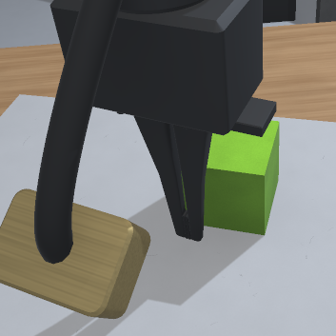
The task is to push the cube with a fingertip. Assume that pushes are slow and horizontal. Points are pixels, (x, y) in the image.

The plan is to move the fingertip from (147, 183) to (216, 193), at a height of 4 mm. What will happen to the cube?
It slides along with almost no turn.
